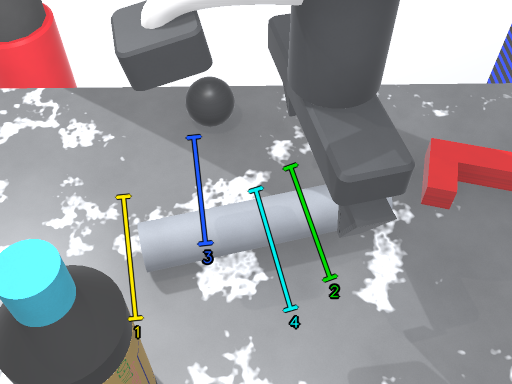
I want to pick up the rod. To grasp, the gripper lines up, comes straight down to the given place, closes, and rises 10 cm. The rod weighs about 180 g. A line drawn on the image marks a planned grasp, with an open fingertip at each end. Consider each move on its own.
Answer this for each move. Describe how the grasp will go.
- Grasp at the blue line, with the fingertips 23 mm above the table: A finger hits the rod on the way in.
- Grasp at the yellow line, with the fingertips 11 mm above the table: A finger hits the bottle on the way in.
